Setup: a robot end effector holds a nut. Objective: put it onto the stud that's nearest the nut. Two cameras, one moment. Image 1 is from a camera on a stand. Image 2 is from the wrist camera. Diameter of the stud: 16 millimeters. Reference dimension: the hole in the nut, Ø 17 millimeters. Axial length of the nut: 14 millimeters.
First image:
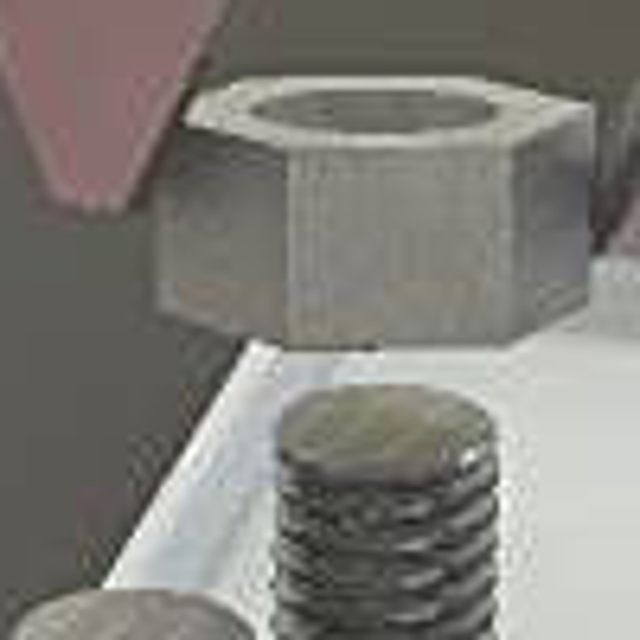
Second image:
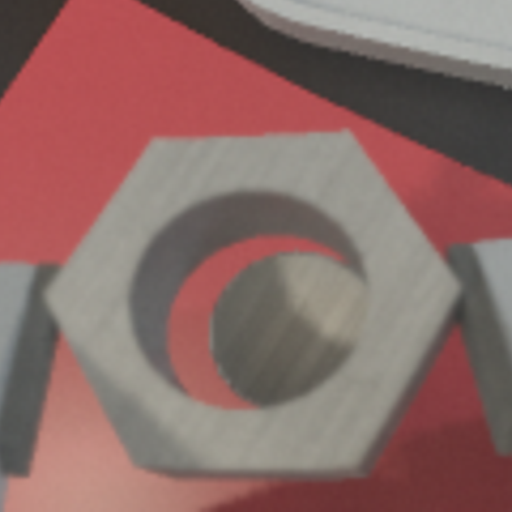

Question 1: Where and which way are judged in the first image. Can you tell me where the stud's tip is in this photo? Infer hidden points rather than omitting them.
(386, 423)
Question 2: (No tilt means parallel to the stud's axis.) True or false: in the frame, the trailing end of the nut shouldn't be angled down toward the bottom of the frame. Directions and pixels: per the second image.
False
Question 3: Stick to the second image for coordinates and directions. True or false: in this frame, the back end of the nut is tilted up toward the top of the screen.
True
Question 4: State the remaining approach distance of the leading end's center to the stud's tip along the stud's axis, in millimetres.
8.3 mm
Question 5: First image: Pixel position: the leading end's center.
(374, 309)
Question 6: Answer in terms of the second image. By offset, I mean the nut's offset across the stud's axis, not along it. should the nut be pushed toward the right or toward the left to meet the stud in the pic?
toward the right
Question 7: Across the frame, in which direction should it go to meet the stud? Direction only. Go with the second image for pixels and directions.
right
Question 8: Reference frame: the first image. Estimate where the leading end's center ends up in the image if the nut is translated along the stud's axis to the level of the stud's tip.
(373, 423)
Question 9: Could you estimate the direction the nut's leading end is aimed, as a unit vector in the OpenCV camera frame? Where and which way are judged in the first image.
[0.00, 0.99, 0.14]
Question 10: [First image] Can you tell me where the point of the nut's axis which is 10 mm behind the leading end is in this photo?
(375, 163)
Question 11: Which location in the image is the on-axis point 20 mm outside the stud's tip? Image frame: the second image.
(262, 327)
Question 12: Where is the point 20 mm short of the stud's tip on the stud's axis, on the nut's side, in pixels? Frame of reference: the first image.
(390, 145)
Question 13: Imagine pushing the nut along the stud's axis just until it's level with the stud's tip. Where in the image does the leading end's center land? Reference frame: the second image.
(285, 333)
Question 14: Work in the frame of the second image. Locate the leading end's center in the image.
(272, 331)
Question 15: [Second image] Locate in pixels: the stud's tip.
(295, 332)
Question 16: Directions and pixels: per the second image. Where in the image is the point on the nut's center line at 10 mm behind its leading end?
(254, 307)
